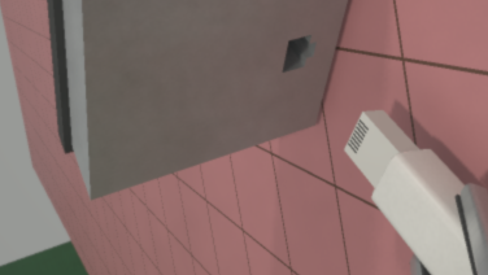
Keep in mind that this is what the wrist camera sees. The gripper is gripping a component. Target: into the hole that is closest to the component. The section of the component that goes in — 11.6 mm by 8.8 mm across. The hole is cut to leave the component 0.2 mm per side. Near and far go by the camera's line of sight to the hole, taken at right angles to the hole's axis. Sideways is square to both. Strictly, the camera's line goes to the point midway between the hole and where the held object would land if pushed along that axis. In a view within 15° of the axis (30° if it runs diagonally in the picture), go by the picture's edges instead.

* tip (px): (363, 129)
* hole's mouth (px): (296, 54)
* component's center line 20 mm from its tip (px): (414, 189)
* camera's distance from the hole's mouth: 18.0 cm
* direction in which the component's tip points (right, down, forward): [-0.52, -0.50, 0.69]

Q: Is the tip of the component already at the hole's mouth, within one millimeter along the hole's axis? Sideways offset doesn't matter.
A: no
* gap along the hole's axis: 30 mm
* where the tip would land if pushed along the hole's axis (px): (303, 47)
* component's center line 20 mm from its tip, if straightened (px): (411, 195)

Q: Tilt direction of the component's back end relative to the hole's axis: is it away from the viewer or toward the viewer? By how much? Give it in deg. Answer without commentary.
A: toward, 4.7 degrees

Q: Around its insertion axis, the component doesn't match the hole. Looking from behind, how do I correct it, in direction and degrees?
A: Counter-clockwise by 17.0°

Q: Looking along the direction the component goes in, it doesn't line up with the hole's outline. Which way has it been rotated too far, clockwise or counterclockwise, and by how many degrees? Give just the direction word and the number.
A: clockwise 17.0

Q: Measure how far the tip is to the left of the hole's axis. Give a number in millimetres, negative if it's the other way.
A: -3

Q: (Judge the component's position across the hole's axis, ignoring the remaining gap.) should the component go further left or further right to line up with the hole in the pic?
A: further left

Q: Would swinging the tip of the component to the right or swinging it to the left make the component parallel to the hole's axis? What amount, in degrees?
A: right, 4.0 degrees

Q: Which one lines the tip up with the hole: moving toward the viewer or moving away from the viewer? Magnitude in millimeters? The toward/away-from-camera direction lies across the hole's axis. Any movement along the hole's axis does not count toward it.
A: away, 1 mm
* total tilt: 6.2 degrees
